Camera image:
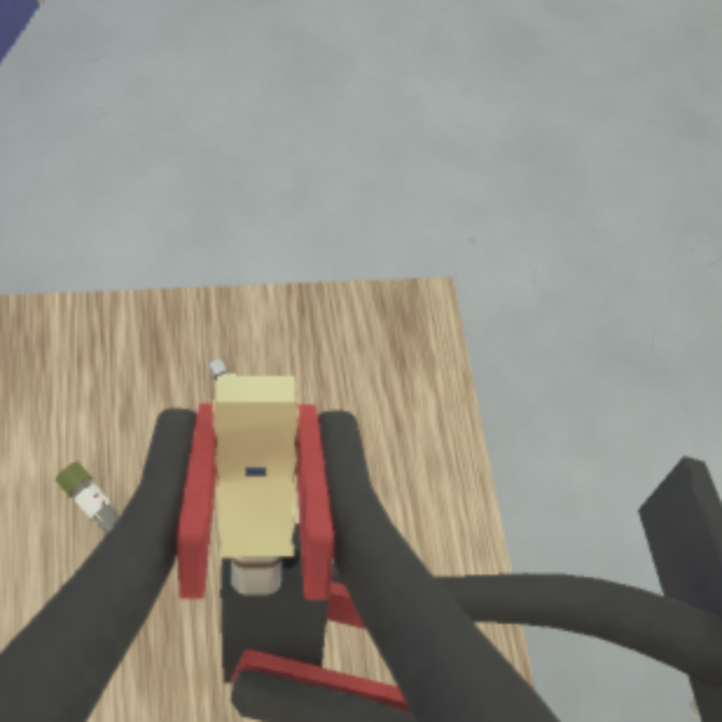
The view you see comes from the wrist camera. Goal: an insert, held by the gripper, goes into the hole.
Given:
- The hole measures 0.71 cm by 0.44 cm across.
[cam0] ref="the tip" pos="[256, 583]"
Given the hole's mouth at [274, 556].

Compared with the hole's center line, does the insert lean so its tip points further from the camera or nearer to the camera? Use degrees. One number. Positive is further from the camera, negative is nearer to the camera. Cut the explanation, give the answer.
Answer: 0
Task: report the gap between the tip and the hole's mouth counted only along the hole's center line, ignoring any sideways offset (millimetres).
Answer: 1 mm
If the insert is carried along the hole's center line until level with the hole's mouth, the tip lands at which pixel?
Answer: [256, 586]
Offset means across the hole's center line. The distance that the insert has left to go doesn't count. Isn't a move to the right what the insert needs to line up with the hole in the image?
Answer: Yes
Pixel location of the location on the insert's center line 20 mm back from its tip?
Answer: [256, 483]
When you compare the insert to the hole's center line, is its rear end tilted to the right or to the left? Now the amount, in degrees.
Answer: left, 1 degree
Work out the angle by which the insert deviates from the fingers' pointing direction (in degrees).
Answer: 72 degrees
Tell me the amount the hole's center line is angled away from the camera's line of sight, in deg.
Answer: 38 degrees
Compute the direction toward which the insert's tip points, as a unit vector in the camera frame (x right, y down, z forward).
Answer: [-0.02, 0.76, 0.65]
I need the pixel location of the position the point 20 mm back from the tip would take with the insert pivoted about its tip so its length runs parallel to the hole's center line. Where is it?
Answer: [258, 483]
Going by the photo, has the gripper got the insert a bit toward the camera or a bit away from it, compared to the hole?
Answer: A bit toward the camera, 5 mm.
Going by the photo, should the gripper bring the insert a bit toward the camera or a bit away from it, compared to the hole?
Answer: A bit away from the camera, 5 mm.
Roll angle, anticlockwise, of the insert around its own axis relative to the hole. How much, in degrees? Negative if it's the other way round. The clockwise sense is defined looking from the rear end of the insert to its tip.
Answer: +1
